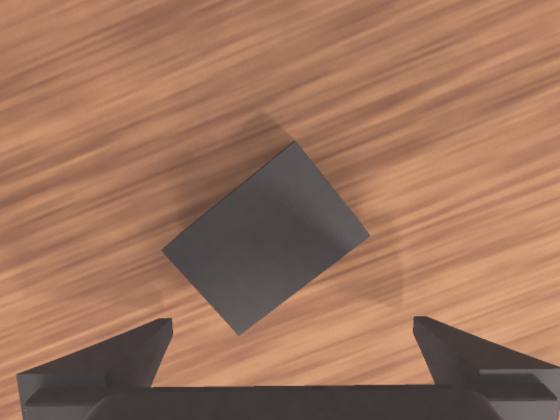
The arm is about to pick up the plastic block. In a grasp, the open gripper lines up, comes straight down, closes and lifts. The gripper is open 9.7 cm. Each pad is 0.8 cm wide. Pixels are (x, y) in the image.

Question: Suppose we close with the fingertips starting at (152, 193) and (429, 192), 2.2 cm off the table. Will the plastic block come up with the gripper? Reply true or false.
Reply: false
